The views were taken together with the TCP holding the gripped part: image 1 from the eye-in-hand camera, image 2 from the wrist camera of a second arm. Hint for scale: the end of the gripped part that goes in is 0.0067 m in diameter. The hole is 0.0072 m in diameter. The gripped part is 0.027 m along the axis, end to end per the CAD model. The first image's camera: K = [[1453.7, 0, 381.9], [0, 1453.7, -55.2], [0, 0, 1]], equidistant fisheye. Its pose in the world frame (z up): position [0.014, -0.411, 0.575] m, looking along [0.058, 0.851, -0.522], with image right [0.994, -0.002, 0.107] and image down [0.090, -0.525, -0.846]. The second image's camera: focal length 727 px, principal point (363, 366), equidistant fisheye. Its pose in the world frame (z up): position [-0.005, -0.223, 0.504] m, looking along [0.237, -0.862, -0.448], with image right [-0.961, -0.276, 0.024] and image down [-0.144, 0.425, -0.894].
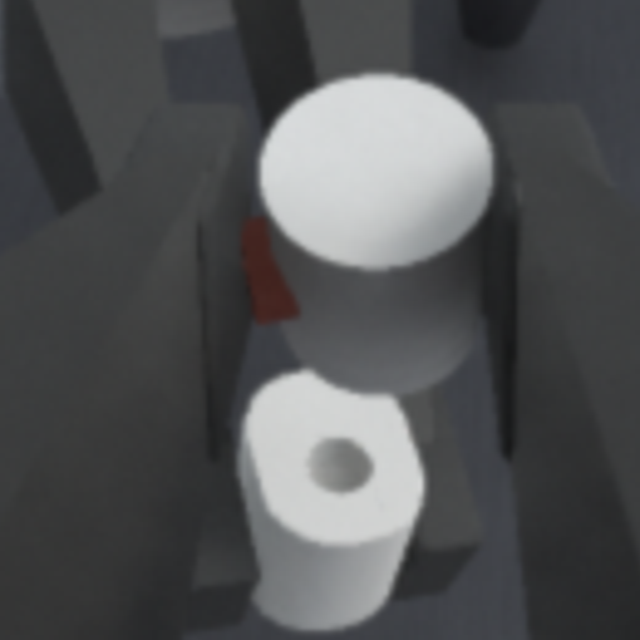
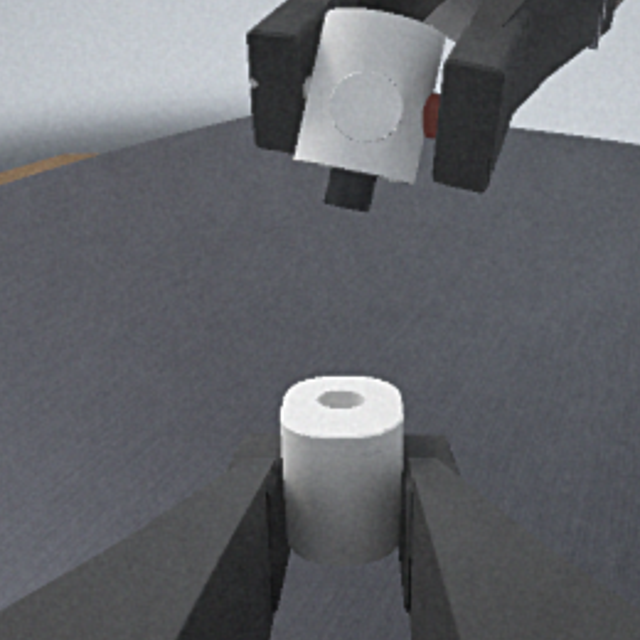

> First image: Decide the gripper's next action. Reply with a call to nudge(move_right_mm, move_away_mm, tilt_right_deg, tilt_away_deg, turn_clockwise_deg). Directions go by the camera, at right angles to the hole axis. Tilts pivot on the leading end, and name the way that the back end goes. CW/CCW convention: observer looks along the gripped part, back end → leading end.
nudge(-0.9, 3.6, 8, 12, 0)
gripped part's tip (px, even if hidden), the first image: (382, 336)
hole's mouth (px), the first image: (339, 464)
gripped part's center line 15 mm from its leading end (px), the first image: (379, 251)
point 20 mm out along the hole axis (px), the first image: (367, 356)
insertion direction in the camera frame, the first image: [-0.16, 0.79, 0.60]
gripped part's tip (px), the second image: (346, 208)
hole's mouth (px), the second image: (341, 398)
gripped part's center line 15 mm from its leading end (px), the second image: (368, 106)
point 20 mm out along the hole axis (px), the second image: (340, 268)
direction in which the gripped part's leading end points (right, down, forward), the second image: [-0.21, 0.95, 0.23]
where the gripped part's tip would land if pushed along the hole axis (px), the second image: (347, 389)
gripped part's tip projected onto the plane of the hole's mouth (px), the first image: (339, 493)
